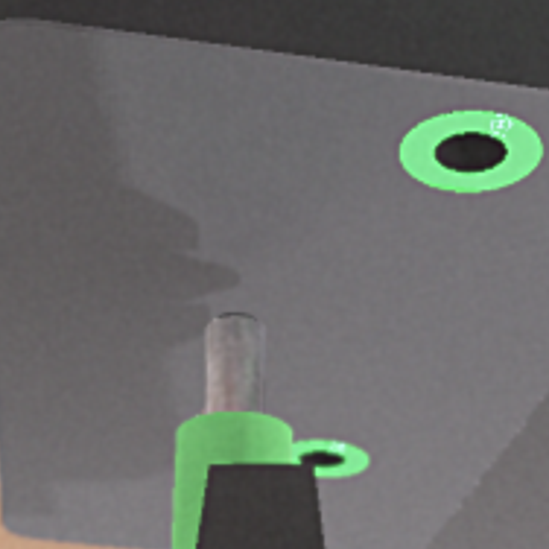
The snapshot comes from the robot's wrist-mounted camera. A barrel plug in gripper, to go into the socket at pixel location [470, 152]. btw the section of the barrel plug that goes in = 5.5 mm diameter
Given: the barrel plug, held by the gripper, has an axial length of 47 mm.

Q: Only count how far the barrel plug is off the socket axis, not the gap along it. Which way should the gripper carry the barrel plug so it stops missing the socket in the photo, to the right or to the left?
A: It should carry it to the right.
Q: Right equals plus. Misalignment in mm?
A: -19.6 mm
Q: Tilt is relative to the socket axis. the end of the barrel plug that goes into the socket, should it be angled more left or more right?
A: right
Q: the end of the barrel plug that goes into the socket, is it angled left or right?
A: left
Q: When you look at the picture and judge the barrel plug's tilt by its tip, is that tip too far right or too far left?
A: The tip is too far left.
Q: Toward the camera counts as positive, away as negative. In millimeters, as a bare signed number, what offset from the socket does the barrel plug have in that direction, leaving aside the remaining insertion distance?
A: -21.8
